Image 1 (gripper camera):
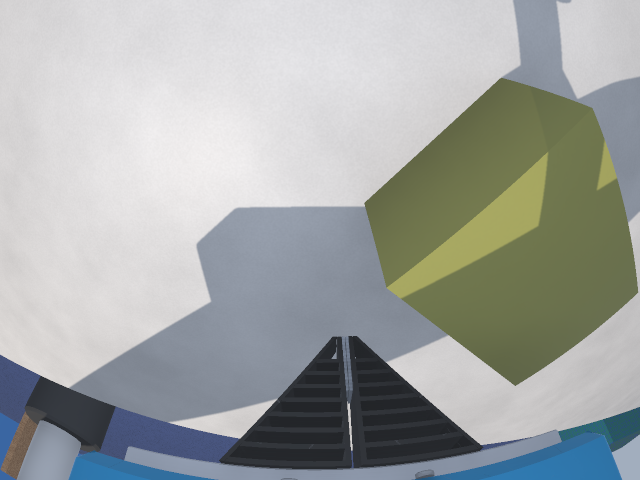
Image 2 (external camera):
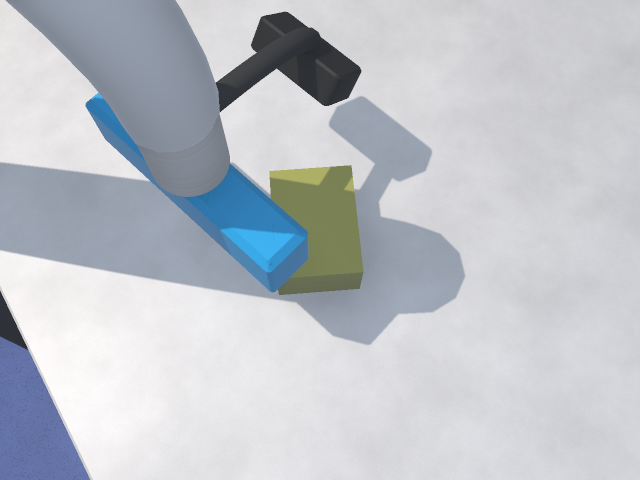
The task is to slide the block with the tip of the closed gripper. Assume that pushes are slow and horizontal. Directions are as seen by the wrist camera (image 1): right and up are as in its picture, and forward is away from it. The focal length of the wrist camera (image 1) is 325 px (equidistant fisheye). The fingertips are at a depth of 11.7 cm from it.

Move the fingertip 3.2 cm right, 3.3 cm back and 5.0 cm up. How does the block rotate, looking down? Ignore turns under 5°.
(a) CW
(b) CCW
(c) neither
a
